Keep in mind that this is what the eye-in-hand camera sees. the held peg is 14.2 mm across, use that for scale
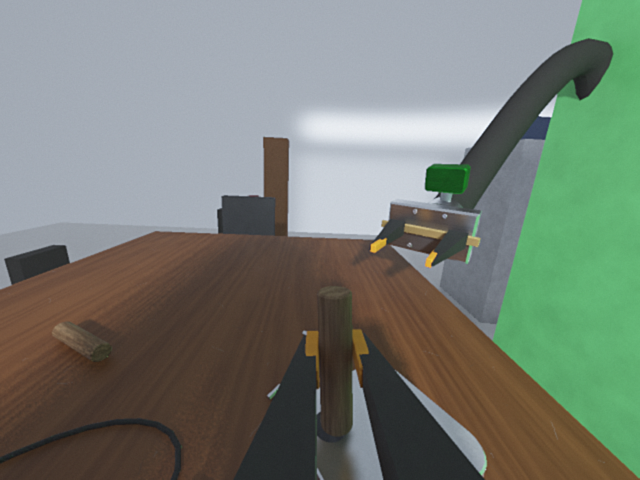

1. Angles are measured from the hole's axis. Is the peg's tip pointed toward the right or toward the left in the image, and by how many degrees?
Toward the right, 5°
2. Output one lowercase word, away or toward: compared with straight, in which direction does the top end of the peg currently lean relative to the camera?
away
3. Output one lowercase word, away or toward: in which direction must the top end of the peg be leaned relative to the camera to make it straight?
toward
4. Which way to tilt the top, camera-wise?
Toward the camera.
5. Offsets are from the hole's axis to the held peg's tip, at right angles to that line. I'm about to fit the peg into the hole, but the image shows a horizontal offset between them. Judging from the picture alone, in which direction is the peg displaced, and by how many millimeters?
Right, 2.9 mm.
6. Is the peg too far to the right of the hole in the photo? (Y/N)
Y
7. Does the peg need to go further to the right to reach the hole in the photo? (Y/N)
N
